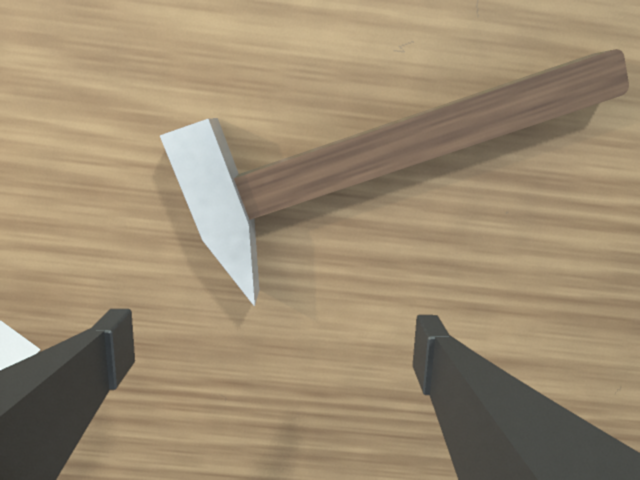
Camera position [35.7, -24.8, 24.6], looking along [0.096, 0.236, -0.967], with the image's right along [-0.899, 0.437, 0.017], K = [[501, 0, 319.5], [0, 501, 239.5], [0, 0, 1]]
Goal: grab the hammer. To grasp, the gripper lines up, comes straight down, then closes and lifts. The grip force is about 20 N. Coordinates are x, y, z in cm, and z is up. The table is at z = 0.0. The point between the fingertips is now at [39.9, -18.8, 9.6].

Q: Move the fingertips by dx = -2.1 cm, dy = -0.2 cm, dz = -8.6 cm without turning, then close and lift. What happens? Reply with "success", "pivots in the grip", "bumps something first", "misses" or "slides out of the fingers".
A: bumps something first

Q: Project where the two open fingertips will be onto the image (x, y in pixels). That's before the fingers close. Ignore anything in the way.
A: [230, 237] and [417, 241]

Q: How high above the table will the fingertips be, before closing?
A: 1.0 cm

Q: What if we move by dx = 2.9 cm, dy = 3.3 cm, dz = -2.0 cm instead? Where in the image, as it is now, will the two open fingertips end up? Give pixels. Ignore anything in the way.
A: [132, 413] and [369, 417]

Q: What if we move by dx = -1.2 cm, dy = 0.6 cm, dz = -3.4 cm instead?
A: [199, 298] and [431, 303]
